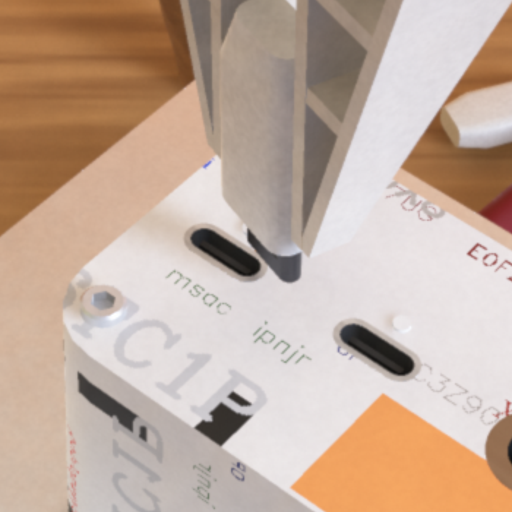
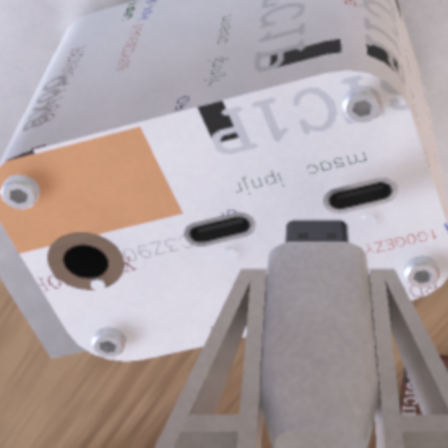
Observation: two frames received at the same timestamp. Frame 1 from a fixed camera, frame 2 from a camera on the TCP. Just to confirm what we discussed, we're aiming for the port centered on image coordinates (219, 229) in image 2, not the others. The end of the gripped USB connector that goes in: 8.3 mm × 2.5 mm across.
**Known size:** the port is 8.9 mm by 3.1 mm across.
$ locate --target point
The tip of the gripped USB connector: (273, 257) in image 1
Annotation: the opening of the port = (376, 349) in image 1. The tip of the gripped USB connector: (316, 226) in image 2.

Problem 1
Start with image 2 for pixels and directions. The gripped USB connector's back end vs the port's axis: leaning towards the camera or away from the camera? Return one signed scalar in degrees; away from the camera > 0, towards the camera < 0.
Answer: -3
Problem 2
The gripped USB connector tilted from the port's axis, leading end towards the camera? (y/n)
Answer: No
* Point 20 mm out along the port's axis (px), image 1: (396, 220)
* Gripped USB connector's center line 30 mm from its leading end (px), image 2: (319, 421)
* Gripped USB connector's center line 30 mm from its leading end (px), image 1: (277, 50)
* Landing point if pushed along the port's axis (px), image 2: (316, 207)
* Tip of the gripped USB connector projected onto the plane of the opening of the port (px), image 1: (271, 280)
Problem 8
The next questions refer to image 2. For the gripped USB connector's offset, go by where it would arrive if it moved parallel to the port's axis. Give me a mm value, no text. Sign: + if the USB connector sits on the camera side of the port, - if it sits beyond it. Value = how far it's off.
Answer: 5.2
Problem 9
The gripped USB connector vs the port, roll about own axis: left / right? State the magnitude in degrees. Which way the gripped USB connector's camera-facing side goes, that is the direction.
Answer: Right, 18°
